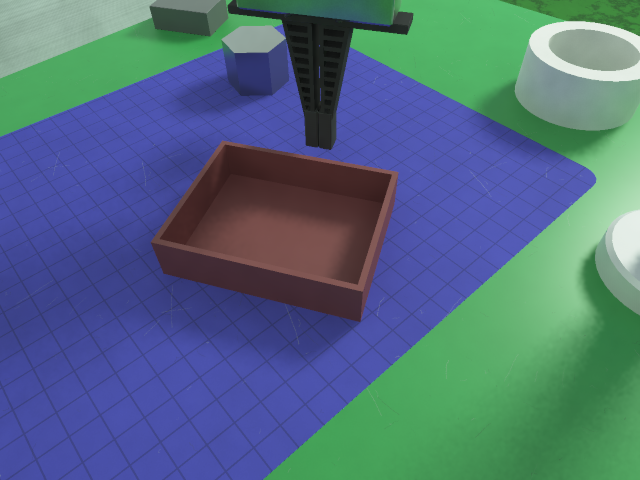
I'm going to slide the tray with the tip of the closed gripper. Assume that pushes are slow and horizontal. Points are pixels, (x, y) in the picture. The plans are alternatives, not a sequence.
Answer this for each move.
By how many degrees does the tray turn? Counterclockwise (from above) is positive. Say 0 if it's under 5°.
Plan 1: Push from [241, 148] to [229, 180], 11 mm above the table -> 13
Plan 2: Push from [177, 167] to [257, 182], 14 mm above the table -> -13
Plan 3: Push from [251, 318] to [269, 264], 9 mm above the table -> 0
